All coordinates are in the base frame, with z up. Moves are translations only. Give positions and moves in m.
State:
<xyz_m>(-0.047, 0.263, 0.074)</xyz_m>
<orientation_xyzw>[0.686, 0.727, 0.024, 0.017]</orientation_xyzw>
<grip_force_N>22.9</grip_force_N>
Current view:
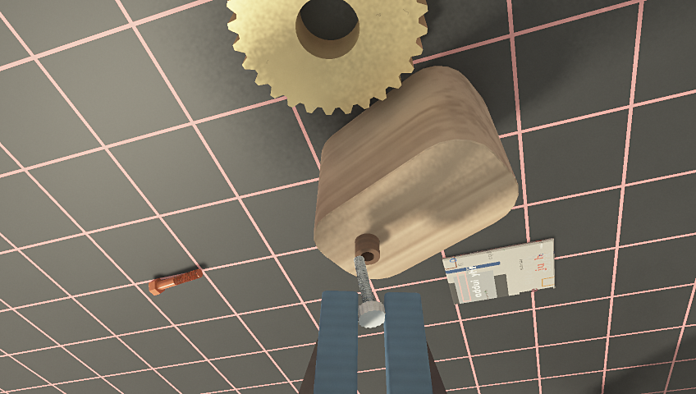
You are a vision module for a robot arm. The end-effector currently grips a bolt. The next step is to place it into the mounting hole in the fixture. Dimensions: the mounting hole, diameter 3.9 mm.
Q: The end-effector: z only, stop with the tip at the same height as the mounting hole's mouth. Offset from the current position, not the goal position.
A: (0.000, 0.000, -0.002)
